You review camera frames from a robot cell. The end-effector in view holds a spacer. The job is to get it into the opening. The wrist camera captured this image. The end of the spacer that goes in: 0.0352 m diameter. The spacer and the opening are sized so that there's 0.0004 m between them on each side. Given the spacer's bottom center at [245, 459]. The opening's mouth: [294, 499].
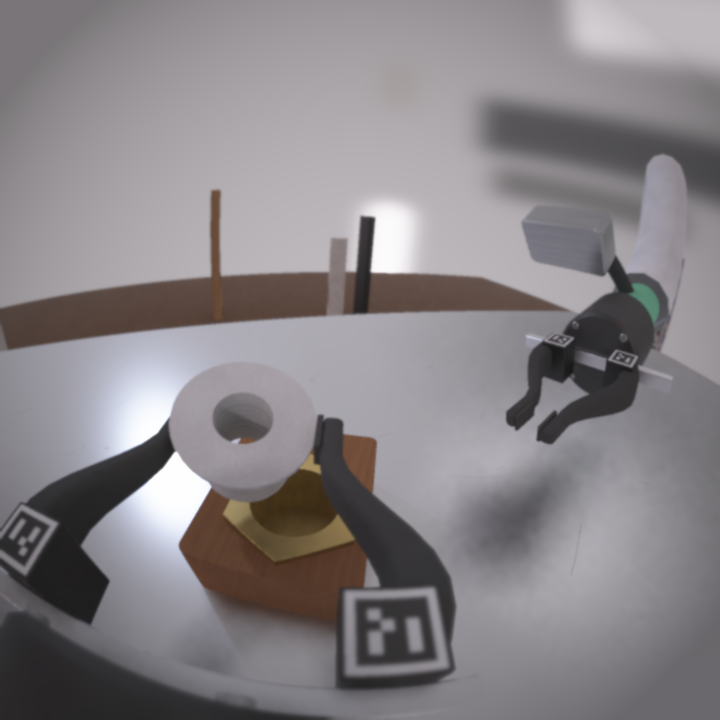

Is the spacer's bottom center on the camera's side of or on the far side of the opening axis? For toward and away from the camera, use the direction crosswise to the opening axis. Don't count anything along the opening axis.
Far side
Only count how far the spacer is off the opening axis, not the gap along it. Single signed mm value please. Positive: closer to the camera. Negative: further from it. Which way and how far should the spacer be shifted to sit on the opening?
11
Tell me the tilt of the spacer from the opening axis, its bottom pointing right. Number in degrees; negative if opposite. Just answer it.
-4
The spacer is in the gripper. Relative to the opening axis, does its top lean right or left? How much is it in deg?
4 deg right
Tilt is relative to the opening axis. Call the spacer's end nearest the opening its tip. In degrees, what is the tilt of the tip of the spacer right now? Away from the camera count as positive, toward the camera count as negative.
+21°
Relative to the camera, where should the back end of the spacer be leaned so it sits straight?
Away from the camera
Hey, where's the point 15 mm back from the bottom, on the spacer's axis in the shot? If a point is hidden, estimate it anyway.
[244, 439]
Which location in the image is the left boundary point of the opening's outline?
[249, 504]
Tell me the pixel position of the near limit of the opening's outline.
[303, 536]
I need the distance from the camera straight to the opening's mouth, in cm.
13.1 cm
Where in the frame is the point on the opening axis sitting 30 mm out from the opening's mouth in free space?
[290, 442]
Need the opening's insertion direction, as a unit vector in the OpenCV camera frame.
[-0.08, 0.91, 0.42]
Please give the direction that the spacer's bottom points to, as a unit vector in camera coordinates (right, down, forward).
[-0.25, 0.70, 0.67]
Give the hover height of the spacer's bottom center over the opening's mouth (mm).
14
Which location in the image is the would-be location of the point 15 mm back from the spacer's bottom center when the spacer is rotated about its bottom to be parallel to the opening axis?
[240, 428]
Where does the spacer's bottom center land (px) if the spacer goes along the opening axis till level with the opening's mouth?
[250, 484]
